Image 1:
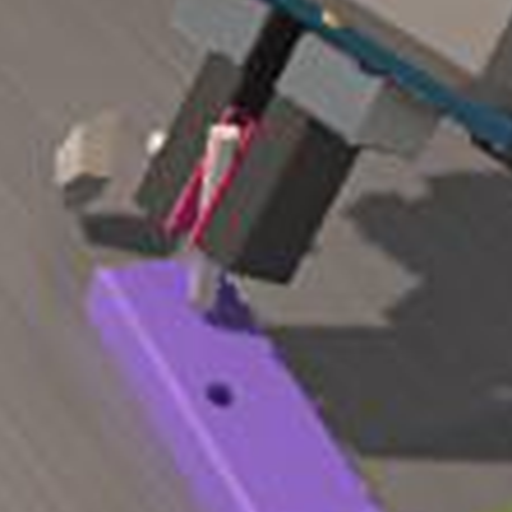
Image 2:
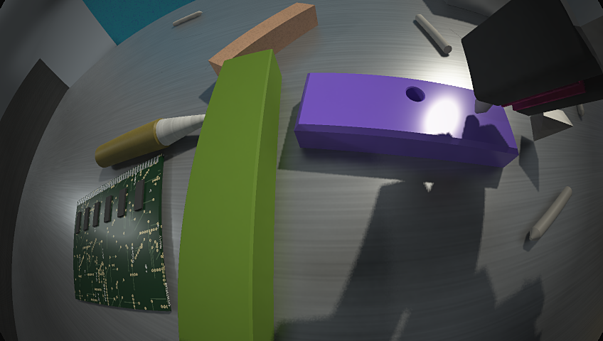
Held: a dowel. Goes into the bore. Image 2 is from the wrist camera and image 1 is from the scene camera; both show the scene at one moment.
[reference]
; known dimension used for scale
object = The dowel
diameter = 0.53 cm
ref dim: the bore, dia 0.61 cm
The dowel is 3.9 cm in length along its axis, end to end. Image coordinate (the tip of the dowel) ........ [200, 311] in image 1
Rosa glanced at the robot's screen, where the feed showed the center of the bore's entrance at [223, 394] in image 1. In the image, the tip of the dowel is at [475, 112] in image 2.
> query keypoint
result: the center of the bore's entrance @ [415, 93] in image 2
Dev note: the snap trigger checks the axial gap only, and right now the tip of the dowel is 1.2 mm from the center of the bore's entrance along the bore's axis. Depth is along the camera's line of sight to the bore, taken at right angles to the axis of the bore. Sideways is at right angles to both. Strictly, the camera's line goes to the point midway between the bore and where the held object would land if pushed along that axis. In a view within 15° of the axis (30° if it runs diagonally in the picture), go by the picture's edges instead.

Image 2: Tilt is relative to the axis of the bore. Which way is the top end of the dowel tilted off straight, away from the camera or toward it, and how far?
Away from the camera, 9 degrees

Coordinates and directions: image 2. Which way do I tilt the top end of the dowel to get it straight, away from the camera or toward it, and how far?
Toward the camera, 9 degrees

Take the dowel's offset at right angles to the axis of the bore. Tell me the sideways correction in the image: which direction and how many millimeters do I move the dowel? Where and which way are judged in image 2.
Left, 20.3 mm

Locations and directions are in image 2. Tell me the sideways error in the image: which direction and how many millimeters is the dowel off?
Right, 20.3 mm
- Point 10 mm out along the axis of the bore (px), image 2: [422, 69]
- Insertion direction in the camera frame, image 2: [0.18, 0.41, 0.90]
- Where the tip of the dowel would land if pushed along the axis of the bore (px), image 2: [474, 114]
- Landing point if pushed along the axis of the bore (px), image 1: [198, 316]
